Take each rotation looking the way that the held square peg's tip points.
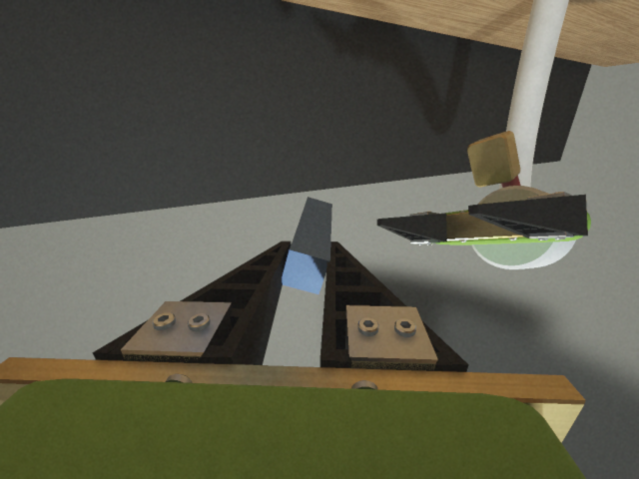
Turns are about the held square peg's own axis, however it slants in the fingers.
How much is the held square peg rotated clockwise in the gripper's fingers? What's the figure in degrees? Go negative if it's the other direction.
16
